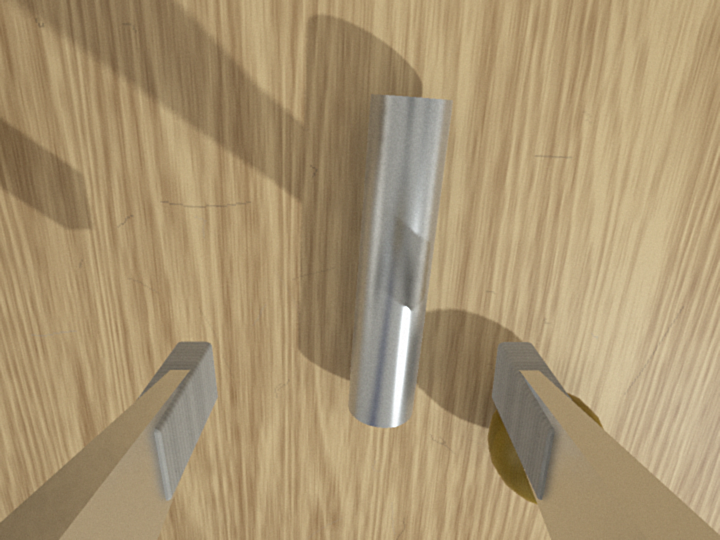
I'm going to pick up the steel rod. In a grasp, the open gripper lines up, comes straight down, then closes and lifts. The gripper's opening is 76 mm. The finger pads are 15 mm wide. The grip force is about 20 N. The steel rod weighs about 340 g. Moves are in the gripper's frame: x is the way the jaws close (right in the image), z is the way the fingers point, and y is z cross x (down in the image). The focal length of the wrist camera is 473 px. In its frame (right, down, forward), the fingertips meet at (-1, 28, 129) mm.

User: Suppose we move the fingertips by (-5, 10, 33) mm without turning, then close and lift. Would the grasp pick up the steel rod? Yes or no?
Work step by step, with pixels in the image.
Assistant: Open fingertips: (231, 343) and (451, 344)
Their height above the table: 8 mm
Way in: clear.
The fingers overlap it by 15 mm from their tips.
Width at the pads: 26 mm
Once gripped, the pads press on it head-on.
Weight: about 340 g
Center of mass: (394, 270), 28 mm horizontally from the middle of where it's gripped
The pads can hold that.
Answer: Yes

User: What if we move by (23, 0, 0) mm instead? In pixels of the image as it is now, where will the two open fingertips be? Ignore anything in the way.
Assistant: (299, 370) and (577, 371)

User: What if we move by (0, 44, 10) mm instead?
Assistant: (237, 472) and (472, 471)
